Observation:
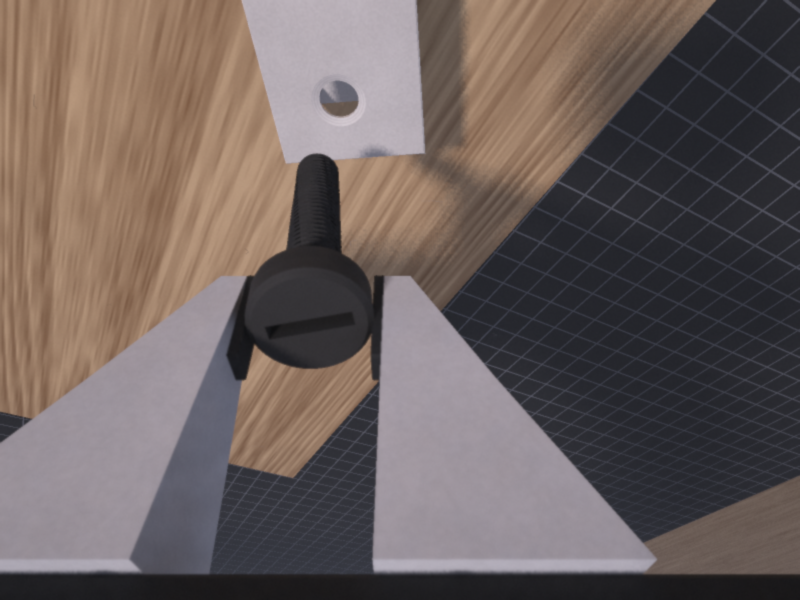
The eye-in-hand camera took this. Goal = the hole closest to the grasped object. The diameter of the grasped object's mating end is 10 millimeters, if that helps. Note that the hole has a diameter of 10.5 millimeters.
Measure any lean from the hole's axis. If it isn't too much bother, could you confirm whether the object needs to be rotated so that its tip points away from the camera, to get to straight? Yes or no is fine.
No
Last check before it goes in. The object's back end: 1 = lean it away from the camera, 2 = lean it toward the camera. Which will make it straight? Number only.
1
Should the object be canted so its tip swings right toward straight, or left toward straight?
Right
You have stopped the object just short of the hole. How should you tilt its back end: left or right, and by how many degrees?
Left, 3°
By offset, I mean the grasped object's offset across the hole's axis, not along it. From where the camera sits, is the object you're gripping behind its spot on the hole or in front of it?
Behind
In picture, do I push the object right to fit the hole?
Yes
